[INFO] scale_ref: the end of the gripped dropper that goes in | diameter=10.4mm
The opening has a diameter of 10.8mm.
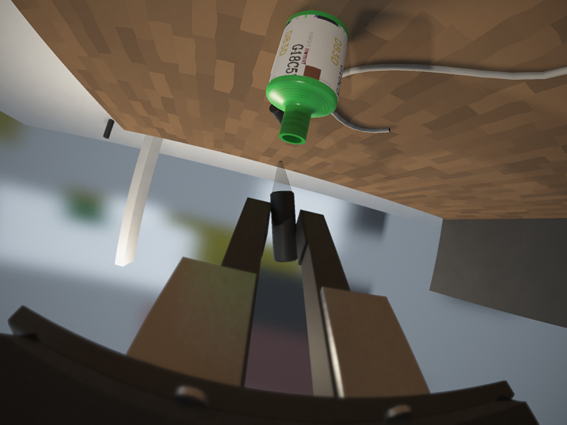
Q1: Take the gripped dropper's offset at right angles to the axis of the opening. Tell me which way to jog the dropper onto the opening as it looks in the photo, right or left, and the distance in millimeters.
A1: Right, 3.3 millimeters
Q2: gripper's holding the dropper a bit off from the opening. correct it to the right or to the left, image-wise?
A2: to the right
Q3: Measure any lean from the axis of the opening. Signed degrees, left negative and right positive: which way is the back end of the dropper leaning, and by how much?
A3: +16°
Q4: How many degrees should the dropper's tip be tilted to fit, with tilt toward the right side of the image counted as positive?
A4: 16°
